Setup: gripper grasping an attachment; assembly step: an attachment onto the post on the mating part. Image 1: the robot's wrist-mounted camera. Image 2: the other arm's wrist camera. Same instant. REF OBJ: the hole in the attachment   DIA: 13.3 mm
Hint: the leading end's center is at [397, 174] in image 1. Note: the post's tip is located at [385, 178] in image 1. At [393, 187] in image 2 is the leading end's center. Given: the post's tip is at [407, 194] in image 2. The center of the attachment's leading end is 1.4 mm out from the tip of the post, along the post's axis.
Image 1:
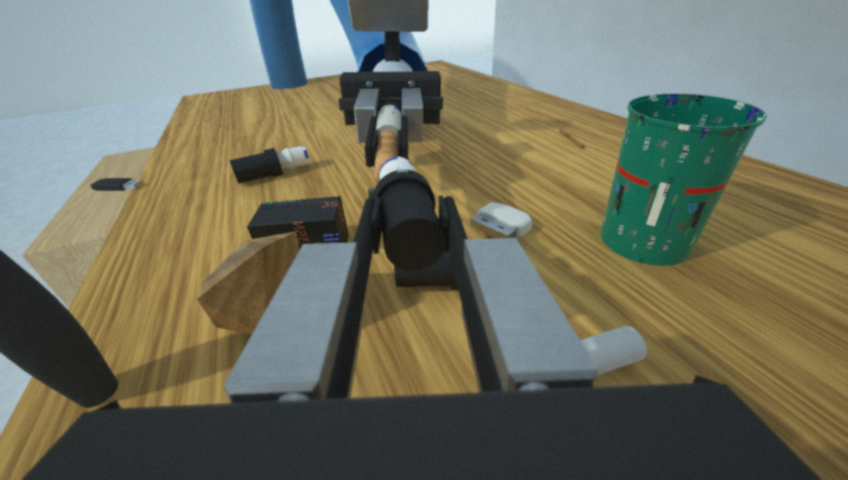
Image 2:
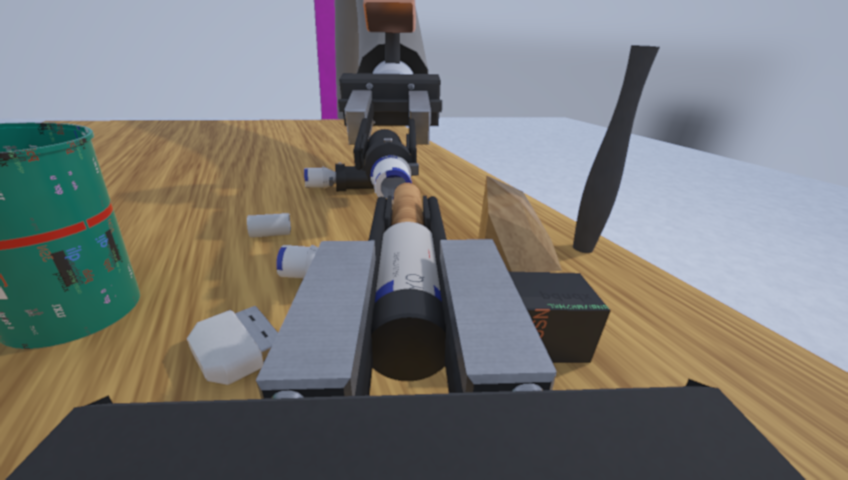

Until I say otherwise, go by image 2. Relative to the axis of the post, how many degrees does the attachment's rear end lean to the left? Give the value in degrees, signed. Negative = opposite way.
7

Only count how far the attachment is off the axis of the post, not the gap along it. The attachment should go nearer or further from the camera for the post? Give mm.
Further, 3 mm.

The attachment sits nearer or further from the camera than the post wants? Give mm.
Nearer, 3 mm.

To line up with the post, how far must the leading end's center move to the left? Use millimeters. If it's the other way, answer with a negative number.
-7

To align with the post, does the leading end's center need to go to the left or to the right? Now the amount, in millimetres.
7 mm right

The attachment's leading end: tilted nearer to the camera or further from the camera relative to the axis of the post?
Further

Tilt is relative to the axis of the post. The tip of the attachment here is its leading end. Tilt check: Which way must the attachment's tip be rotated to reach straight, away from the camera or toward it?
The tip must be rotated 4° toward the camera.

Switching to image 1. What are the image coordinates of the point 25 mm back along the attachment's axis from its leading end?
[402, 193]

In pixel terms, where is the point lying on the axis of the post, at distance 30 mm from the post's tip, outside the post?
[382, 207]

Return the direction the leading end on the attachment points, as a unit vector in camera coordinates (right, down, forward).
[-0.16, -0.53, 0.84]

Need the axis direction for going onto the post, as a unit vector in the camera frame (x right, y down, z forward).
[-0.05, -0.60, 0.80]

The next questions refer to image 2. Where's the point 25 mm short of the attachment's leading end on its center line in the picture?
[390, 170]

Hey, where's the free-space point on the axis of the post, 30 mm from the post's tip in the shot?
[407, 176]

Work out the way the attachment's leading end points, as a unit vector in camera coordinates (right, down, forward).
[0.15, 0.51, -0.85]

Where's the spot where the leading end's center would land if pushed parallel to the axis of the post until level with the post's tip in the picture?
[393, 188]

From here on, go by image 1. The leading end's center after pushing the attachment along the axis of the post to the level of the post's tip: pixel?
[397, 172]

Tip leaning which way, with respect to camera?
Away from the camera.

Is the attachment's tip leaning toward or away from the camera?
It's leaning away from the camera.
